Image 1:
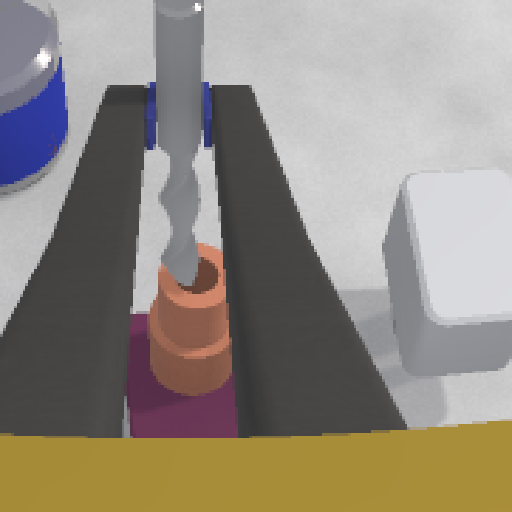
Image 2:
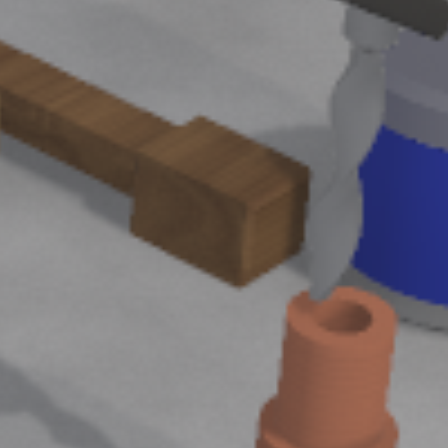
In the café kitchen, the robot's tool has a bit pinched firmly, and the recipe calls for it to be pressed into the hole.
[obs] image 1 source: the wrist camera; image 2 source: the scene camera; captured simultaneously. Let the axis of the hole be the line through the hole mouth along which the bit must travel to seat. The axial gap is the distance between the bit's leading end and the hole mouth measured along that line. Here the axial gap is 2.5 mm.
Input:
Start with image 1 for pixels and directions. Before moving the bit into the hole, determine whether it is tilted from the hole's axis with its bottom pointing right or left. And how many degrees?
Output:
right, 1.0°
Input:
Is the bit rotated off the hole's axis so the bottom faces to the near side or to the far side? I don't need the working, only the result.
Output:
near side
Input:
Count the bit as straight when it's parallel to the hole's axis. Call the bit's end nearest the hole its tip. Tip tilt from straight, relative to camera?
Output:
5.1° toward the camera.
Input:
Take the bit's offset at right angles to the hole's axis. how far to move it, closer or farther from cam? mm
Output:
farther, 1.2 mm
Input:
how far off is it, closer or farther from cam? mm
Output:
closer, 1.2 mm
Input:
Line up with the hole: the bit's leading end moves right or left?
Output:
right
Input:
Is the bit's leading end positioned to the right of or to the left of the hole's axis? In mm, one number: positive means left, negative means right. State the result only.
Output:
3.1
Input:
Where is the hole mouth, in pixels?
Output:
[196, 275]
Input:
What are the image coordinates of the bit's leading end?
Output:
[179, 273]
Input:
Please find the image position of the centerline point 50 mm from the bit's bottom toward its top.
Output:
[178, 74]
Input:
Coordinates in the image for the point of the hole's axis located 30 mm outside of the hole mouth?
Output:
[201, 182]
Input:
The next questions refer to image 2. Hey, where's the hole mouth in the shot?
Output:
[341, 316]
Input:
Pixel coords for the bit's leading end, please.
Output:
[322, 289]
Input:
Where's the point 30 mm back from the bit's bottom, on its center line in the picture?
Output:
[361, 79]
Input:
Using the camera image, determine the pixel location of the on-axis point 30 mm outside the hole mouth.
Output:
[366, 112]
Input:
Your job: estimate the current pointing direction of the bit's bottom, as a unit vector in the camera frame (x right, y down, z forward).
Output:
[-0.08, 0.88, 0.47]
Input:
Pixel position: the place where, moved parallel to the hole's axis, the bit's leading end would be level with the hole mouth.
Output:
[320, 305]
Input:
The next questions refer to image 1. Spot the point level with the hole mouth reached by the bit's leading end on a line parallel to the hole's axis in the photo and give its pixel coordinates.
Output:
[179, 280]
